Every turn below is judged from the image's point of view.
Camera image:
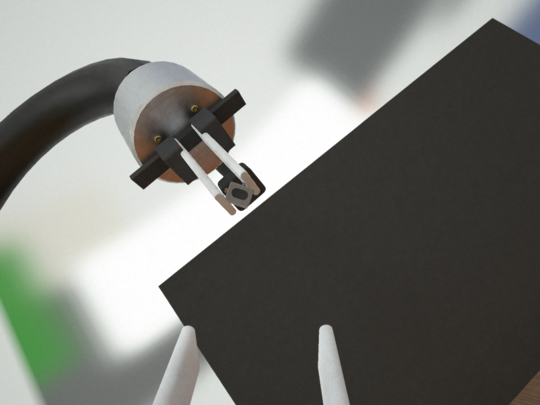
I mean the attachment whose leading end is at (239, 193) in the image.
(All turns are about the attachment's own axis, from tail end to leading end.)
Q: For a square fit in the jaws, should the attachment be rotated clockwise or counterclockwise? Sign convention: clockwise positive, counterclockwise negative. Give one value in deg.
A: 30
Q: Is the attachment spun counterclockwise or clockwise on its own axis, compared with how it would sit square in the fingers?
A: Counterclockwise
